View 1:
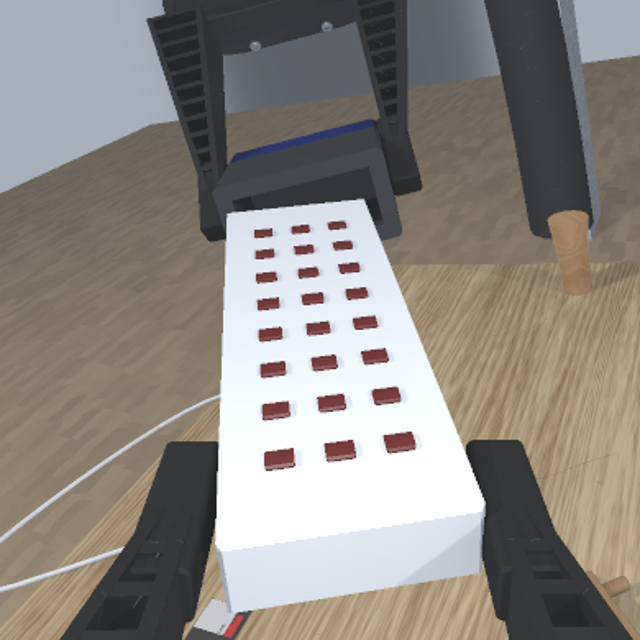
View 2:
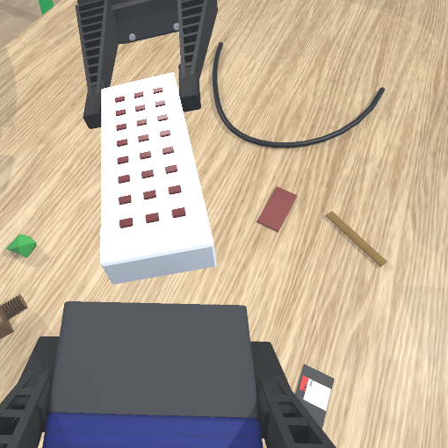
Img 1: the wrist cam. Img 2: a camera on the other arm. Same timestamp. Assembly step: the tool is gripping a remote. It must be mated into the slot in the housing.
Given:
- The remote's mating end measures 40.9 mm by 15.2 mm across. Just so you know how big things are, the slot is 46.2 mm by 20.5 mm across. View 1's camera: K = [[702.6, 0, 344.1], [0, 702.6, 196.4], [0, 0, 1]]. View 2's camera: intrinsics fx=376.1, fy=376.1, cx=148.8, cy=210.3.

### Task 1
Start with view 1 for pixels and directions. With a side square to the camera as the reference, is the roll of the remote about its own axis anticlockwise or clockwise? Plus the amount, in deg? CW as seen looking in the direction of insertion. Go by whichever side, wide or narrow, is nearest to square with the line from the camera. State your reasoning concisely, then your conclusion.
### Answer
Across its leading end, its midline runs from x=232, y=234 to x=361, y=220
Square to the camera, that would run from x=233, y=238 to x=361, y=216
So it's rolled about 4° clockwise
Answer: Clockwise, 4°
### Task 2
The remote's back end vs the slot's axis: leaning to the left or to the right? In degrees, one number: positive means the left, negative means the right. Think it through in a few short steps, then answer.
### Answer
Leading end at x=297, y=227
50 mm back along its center line: x=313, y=320
If it were straight, that would be at x=285, y=302
The difference has a component of 31.2 px to the right
At about 4.22 px/mm, that's 31.2 / 4.22 = 7.4 mm
Its back end leans asin(7.4 / 50) = 9° that way, so its leading end points to the left
Answer: -9
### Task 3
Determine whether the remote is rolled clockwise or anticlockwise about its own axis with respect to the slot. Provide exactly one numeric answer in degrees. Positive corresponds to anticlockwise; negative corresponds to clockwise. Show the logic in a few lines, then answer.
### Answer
Across its leading end, its midline runs from x=232, y=234 to x=361, y=220
Matched to the slot, that would run from x=235, y=245 to x=360, y=209
So it's rolled about 11° clockwise
Answer: -11
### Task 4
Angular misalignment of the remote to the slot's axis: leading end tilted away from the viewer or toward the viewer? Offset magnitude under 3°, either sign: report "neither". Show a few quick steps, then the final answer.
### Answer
Leading end at x=297, y=227
50 mm back along its center line: x=313, y=320
If it were straight, that would be at x=285, y=302
The difference has a component of 14.2 px away from the viewer
At about 3.79 px/mm, that's 14.2 / 3.79 = 3.7 mm
Its back end leans asin(3.7 / 50) = 4° that way, so its leading end points toward the viewer
Answer: Toward
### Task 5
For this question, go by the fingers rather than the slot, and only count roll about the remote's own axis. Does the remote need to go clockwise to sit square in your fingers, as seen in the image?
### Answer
Yes
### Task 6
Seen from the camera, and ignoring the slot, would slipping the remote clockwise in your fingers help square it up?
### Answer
Yes
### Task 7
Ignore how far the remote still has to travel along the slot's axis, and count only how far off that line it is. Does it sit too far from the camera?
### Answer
No.
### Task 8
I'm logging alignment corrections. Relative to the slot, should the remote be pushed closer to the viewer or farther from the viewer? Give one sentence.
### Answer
It should be pushed farther from the viewer.
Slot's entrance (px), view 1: x=308, y=212
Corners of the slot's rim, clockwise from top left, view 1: x=231, y=200, x=368, y=166, x=383, y=224, x=250, y=257
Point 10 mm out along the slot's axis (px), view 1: x=306, y=223
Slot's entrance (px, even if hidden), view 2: x=154, y=318
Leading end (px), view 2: x=160, y=266
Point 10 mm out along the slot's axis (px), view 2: x=155, y=291
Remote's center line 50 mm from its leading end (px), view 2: x=149, y=172
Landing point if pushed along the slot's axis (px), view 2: x=159, y=316
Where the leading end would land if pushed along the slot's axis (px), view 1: x=301, y=207
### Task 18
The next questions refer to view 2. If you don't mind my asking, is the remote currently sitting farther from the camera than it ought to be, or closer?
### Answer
closer
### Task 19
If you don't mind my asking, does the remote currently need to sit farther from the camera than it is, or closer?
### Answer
farther
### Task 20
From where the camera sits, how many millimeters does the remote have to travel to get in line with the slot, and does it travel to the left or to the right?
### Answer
1.8 mm, to the left
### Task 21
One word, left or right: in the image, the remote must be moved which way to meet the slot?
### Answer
left
